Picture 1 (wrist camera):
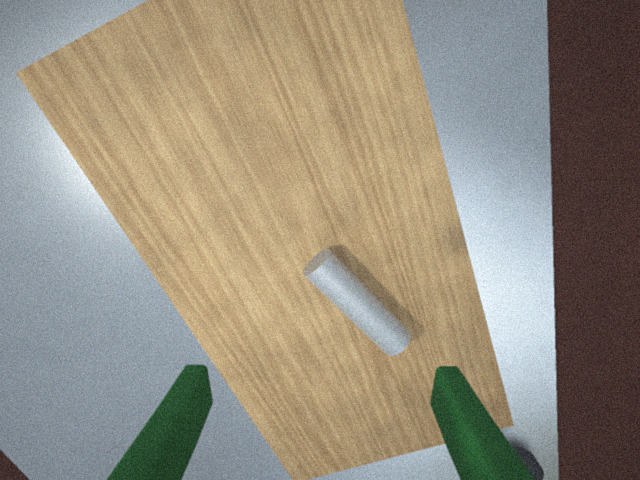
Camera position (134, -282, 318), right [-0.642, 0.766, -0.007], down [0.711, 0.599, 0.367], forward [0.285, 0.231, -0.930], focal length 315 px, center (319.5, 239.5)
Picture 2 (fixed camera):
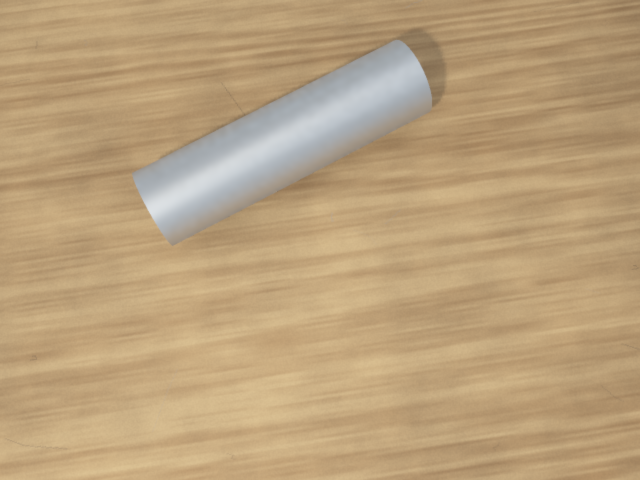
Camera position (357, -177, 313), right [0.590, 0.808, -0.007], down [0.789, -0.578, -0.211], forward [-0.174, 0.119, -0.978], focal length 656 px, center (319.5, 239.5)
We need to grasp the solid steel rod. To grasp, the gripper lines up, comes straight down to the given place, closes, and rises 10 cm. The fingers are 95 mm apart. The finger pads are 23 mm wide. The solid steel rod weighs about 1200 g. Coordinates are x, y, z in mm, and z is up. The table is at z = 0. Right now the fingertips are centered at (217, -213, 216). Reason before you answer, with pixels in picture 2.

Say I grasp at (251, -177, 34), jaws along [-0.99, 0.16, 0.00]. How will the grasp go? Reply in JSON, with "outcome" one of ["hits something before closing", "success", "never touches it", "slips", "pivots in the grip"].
Open fingertips: (141, 94) and (230, 277)
Their height above the table: 34 mm
Way in: clear.
The fingers overlap it by 4 mm from their tips.
They meet a corner or a slope.
That's too steep for friction to hold.
Answer: {"outcome": "slips"}
